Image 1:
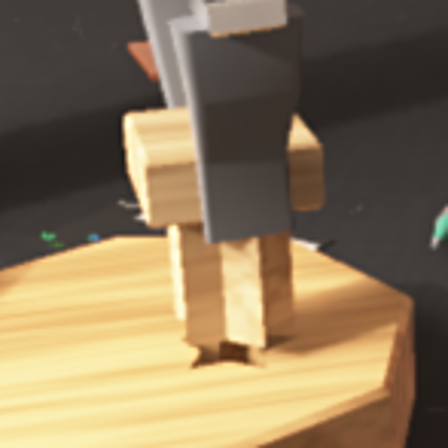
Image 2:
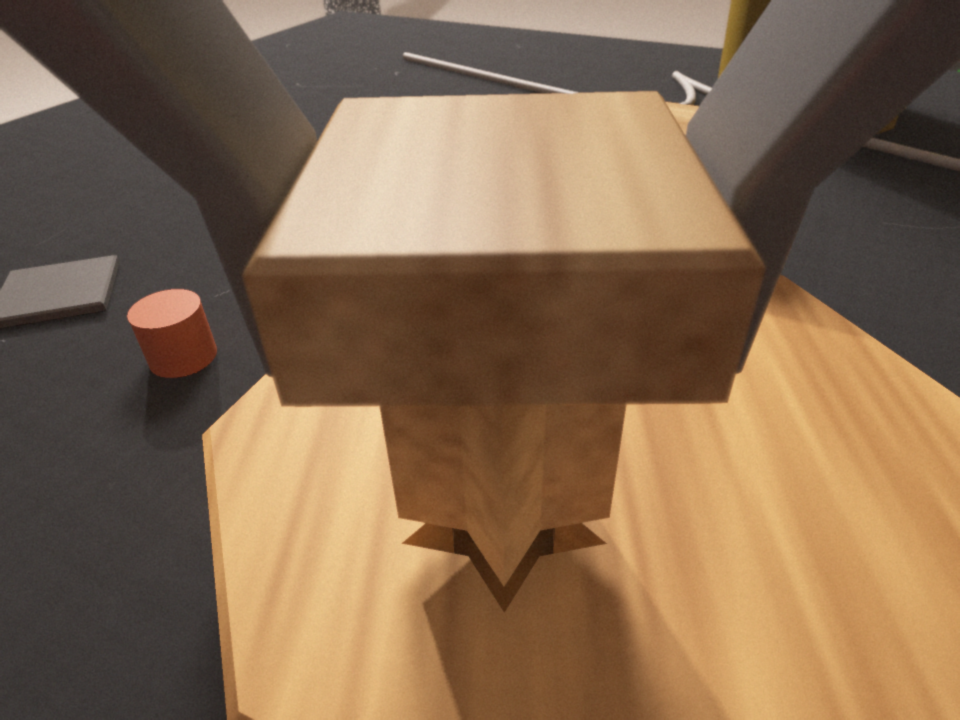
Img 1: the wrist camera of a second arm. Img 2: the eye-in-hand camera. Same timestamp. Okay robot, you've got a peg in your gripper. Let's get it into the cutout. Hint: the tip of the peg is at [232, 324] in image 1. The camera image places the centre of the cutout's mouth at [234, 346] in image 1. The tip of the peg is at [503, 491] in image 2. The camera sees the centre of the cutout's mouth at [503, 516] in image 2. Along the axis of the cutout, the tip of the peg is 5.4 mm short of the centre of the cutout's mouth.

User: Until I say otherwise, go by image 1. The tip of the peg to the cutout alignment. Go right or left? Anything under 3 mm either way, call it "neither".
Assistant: neither
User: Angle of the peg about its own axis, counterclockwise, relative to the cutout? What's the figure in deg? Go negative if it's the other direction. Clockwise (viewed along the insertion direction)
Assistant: 0
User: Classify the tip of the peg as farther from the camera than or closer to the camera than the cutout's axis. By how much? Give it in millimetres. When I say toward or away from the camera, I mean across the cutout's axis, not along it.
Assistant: 0.0 mm
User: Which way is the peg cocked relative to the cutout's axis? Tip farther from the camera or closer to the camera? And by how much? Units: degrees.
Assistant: 0°
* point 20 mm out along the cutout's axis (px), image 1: [228, 265]
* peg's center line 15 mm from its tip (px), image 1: [228, 263]
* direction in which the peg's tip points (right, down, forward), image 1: [0.05, 0.93, 0.37]
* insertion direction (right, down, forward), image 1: [0.05, 0.93, 0.37]
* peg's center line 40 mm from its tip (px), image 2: [500, 223]
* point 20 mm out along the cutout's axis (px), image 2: [502, 413]
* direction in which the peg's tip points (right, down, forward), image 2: [0.03, 0.78, 0.63]
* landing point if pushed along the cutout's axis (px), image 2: [503, 516]
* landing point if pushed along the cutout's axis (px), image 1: [234, 346]
